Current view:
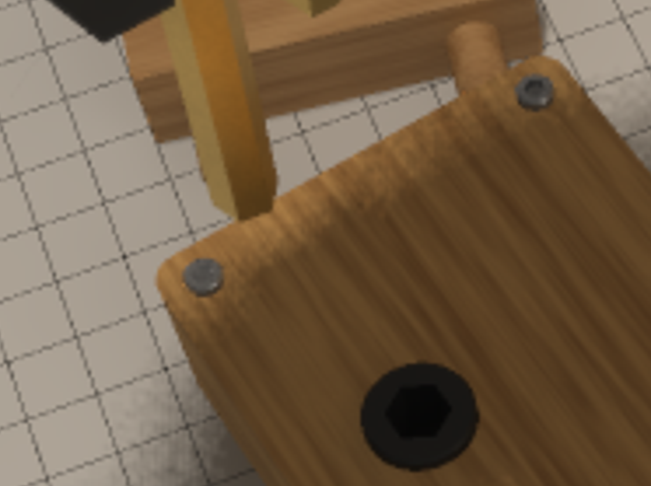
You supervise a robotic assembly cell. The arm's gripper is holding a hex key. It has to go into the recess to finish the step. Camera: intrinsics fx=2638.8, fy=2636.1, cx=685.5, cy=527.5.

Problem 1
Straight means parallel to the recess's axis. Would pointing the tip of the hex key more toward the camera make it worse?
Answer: No
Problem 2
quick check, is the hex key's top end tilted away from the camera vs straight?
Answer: no
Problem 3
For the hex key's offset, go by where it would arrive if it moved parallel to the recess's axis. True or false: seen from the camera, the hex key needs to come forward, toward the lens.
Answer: True
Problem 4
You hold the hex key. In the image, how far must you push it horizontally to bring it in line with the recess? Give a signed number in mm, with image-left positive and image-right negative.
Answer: -11.5 mm
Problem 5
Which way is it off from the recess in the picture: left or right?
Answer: Left
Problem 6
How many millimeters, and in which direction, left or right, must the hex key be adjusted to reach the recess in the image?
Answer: 11.5 mm, right
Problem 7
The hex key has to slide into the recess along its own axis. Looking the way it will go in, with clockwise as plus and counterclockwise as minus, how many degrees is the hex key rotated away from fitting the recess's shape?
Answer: -20.4°
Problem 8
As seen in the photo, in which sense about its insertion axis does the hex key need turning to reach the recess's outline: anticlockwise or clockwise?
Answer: clockwise
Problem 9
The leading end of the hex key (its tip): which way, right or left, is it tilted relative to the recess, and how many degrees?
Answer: Left, 2.7°
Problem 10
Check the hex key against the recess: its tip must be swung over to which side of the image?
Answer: Right
